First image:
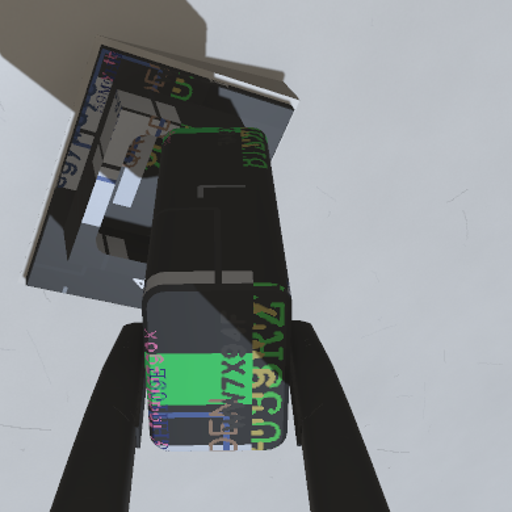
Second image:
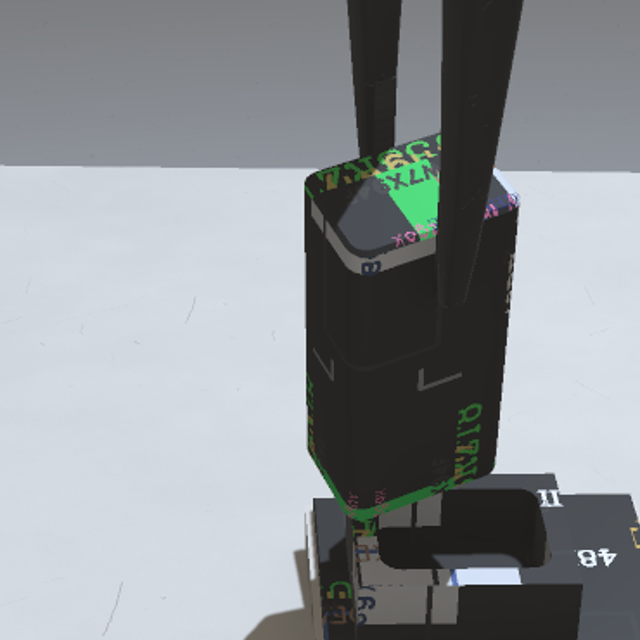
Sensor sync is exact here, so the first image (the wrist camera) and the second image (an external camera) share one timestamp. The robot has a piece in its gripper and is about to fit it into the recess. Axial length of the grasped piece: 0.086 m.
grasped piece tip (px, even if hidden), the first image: (215, 195)
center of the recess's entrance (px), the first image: (159, 205)
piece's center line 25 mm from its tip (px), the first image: (216, 235)
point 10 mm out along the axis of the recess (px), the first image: (164, 223)
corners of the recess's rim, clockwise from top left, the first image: (134, 130), (230, 157), (181, 271), (91, 251)
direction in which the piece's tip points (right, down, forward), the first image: [-0.01, -0.53, 0.85]
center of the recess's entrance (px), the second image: (460, 527)
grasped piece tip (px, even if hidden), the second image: (400, 457)
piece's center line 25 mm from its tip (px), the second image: (403, 386)
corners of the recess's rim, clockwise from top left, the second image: (371, 490), (535, 487), (554, 567), (381, 569)
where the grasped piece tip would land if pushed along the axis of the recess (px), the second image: (398, 503)
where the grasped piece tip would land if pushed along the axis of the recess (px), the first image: (206, 171)
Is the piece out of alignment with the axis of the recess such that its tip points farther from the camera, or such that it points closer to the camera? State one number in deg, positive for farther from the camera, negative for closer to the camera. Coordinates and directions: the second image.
+13
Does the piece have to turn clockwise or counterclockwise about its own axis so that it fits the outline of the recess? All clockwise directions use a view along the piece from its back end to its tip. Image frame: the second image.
clockwise
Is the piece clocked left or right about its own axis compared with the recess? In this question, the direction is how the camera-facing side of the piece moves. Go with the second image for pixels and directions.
right
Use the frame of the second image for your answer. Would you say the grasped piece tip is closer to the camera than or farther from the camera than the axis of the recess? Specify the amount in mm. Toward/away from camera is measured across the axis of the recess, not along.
7.2 mm farther
